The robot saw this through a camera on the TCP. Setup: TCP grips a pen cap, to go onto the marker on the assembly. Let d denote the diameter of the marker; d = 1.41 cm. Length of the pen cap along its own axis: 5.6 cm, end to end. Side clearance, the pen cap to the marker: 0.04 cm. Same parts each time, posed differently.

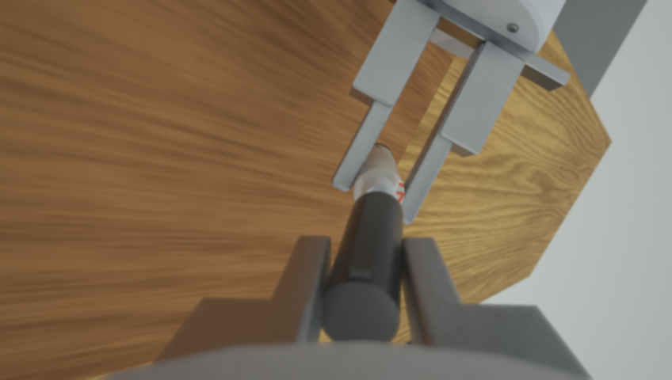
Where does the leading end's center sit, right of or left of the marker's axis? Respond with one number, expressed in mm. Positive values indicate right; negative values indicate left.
-1.3
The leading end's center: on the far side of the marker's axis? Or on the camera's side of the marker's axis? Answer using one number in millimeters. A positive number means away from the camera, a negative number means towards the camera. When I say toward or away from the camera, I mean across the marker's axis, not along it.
-1.4
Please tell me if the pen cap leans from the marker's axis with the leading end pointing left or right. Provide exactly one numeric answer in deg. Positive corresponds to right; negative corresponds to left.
6
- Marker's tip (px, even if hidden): (380, 207)
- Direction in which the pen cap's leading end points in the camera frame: [0.16, -0.33, 0.93]
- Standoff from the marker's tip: 13.6 mm

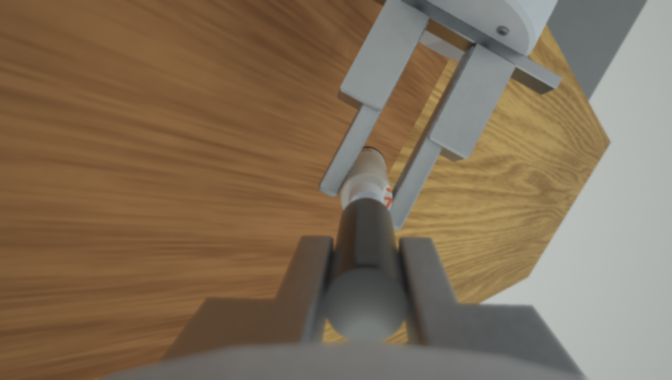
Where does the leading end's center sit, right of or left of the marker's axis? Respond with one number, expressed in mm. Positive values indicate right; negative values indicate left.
0.0
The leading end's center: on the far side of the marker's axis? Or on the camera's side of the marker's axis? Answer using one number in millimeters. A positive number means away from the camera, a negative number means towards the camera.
0.0
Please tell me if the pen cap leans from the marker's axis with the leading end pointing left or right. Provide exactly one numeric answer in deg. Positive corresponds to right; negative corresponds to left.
0
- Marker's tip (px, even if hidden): (366, 213)
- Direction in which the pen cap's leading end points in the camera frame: [0.07, -0.24, 0.97]
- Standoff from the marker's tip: 9.7 mm

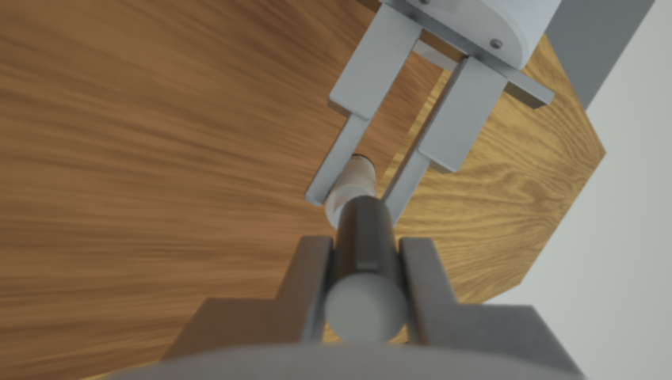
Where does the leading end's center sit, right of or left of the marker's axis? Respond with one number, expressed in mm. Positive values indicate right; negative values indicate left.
5.2
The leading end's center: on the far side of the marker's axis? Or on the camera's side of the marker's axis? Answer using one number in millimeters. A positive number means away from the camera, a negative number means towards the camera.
-4.6
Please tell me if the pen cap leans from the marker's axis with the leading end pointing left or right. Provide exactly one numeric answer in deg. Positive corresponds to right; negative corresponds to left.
-1
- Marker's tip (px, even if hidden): (349, 226)
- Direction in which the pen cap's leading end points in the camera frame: [0.06, -0.27, 0.96]
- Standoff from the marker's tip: 5.1 mm

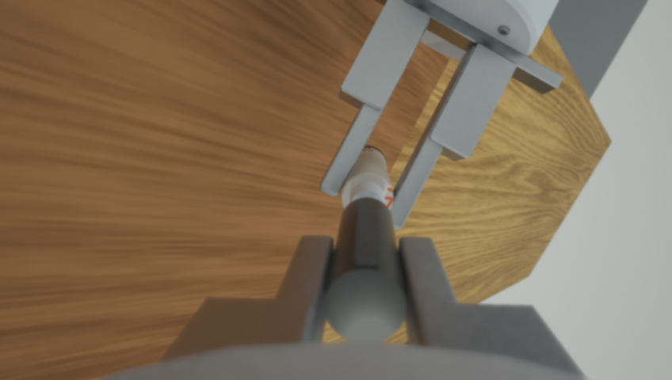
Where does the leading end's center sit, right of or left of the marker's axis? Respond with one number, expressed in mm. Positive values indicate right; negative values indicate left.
-0.2
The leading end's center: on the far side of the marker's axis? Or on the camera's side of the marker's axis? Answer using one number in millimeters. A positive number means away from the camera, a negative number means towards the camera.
-0.1
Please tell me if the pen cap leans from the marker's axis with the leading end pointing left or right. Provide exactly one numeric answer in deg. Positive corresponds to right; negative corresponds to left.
0
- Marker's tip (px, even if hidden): (367, 213)
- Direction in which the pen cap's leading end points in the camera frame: [0.07, -0.24, 0.97]
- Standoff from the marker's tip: 9.9 mm
